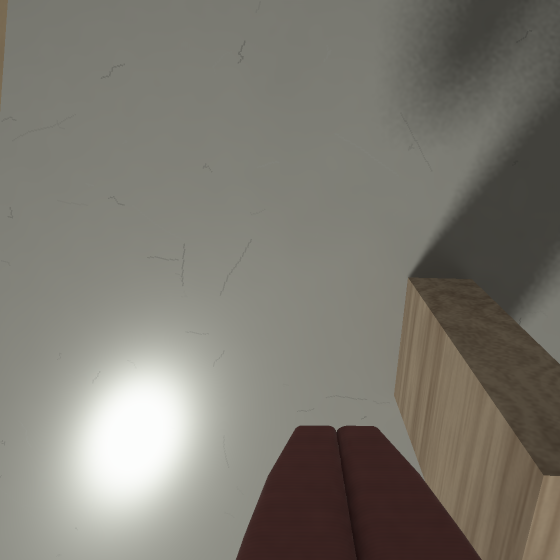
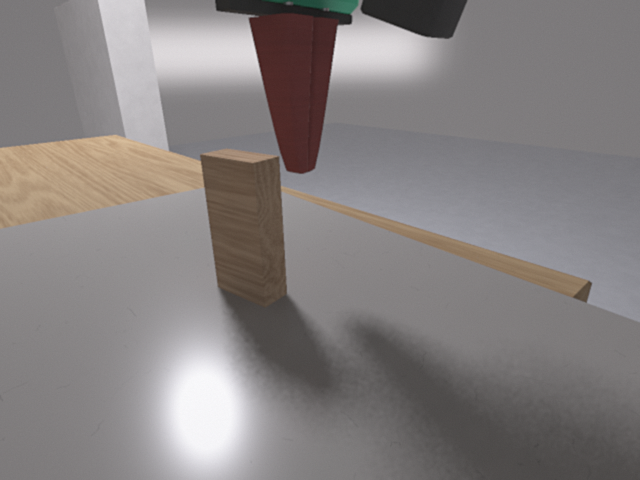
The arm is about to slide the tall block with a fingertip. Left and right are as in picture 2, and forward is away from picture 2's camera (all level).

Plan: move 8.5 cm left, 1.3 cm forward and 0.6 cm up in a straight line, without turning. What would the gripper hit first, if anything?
The tall block
